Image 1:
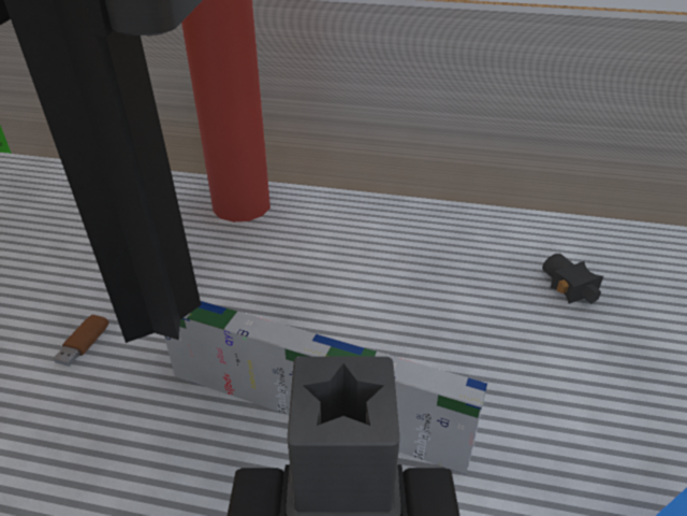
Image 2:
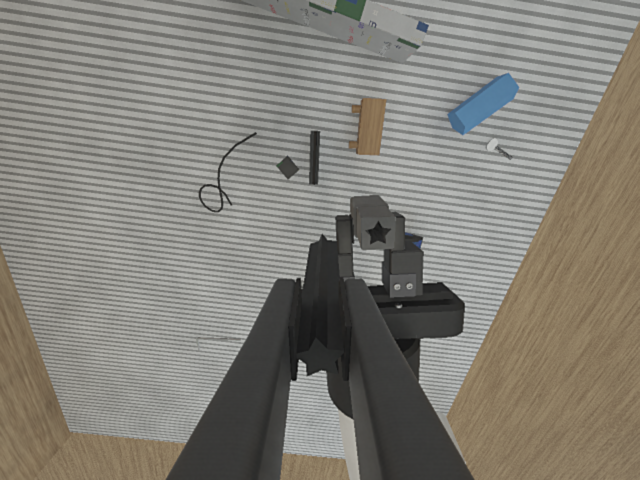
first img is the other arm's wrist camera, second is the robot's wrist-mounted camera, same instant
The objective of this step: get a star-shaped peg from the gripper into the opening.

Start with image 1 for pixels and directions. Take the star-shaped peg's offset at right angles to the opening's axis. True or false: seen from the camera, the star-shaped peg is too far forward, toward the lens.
False

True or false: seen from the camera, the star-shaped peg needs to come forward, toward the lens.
True

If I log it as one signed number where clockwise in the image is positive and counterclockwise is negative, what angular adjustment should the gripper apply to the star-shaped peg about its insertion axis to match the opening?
4°

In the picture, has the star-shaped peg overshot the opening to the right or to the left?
It has overshot to the left.

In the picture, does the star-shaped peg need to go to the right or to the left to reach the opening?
It needs to go to the right.

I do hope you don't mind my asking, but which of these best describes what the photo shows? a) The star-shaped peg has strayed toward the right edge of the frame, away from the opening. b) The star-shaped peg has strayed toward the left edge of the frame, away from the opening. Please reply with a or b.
b
